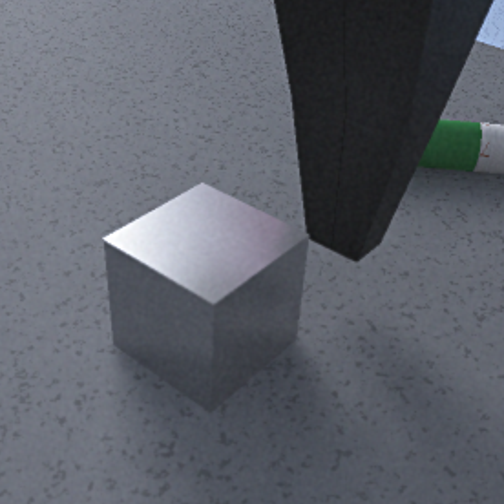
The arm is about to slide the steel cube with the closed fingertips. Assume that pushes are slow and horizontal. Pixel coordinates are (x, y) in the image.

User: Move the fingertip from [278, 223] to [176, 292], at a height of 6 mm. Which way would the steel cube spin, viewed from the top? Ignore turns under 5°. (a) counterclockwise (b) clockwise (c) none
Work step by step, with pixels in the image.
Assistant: In the image, it goes mostly left.
The center of mass is at [206, 292]. Projected to the push's height, it's at [205, 325].
The push's line passes above the center of mass.
Pushing left, above the center of mass, turns it counterclockwise.
Answer: a
